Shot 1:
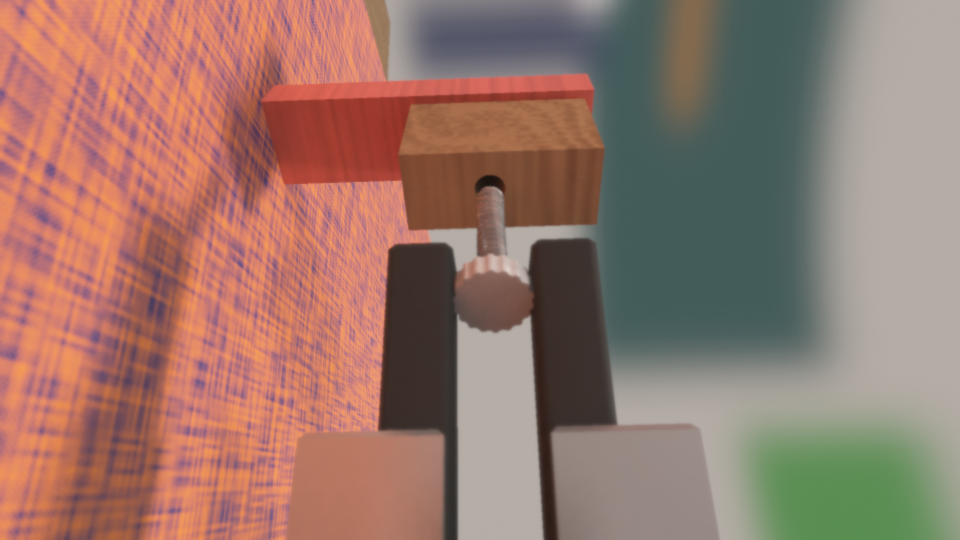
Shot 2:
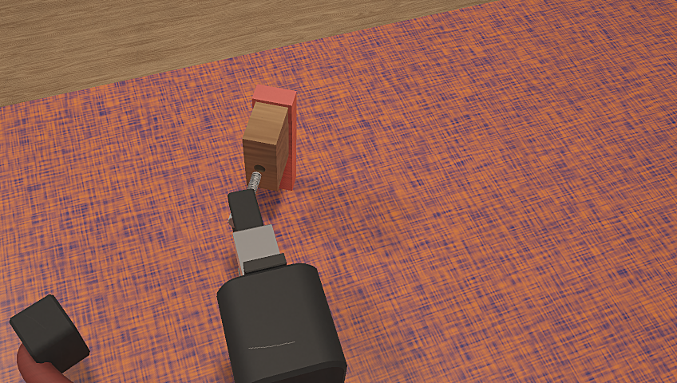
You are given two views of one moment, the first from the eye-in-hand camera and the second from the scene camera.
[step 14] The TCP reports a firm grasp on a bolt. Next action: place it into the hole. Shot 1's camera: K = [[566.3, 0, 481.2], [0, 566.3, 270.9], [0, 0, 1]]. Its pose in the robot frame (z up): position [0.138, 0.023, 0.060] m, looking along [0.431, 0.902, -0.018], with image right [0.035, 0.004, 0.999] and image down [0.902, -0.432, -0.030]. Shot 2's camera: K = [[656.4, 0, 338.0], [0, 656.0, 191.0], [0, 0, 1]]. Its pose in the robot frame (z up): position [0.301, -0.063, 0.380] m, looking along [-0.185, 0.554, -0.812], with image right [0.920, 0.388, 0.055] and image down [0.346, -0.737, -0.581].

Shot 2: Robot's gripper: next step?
It's lined up and straight, so slide it straight in.
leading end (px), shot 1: (490, 197)
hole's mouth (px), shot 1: (490, 188)
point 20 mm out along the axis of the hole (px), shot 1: (491, 236)
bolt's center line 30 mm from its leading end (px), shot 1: (492, 279)
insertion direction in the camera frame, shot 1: [0.00, -0.61, 0.79]
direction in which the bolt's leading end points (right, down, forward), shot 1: [0.00, -0.61, 0.80]
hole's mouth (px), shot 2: (259, 168)
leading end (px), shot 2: (256, 174)
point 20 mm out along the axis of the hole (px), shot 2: (250, 194)
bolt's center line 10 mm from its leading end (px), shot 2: (252, 187)
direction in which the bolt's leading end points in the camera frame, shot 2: [0.19, -0.79, 0.58]
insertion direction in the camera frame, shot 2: [0.19, -0.79, 0.58]
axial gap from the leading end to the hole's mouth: 4.8 mm
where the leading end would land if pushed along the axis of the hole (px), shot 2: (259, 168)
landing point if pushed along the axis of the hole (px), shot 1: (489, 187)
